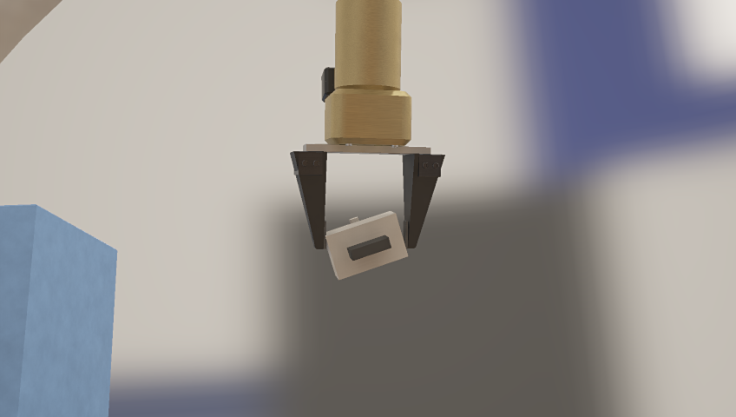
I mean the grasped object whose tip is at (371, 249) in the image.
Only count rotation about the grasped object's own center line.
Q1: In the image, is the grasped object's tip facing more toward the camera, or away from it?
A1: toward
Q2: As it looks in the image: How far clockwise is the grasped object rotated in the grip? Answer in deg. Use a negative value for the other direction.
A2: -18
